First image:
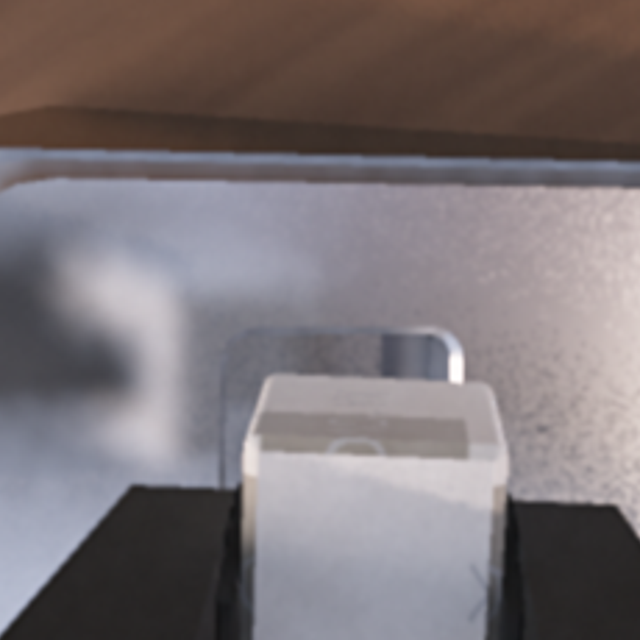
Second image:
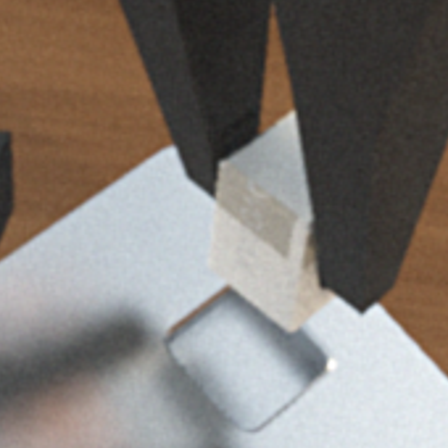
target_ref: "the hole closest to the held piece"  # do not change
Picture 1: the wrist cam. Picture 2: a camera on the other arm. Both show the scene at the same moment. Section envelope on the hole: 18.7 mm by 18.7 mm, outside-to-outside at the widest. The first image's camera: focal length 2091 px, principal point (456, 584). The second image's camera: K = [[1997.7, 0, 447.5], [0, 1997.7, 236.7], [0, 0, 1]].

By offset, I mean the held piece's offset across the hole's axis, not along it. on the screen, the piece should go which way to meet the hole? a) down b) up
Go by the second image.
a
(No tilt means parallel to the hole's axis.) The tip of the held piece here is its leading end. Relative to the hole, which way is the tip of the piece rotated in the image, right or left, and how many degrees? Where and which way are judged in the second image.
Right, 11 degrees
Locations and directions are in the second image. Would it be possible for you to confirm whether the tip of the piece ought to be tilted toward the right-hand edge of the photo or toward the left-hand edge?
It ought to be tilted toward the left-hand edge.
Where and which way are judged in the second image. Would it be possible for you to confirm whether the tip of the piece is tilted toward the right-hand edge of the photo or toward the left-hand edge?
It is tilted toward the right-hand edge.
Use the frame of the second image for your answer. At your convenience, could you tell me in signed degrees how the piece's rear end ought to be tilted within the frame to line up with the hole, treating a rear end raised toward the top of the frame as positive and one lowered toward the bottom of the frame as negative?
-12°
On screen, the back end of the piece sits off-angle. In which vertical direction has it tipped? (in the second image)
Up
